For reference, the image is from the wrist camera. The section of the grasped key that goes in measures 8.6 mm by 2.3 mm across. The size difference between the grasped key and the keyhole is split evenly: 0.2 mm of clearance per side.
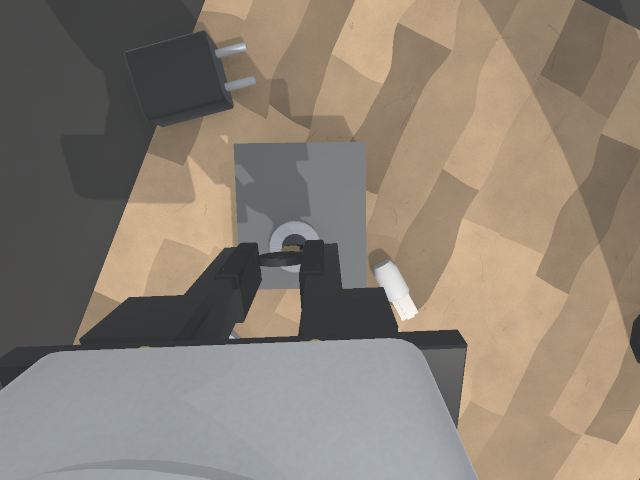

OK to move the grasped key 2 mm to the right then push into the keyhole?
Yes. It's already straight, so go ahead.
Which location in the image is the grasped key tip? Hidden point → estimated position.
(292, 247)
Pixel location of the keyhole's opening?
(295, 247)
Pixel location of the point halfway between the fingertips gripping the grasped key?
(283, 261)
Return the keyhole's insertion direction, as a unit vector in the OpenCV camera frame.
[0.00, -0.11, 0.99]
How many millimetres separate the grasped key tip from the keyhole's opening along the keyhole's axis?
Can't tell exactly when looking along the axis: roughly 0 to 13 mm. A side view would help.
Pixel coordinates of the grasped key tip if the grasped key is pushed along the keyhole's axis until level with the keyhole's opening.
(292, 247)
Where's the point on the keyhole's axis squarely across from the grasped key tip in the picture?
(294, 247)
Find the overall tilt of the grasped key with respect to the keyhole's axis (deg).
1
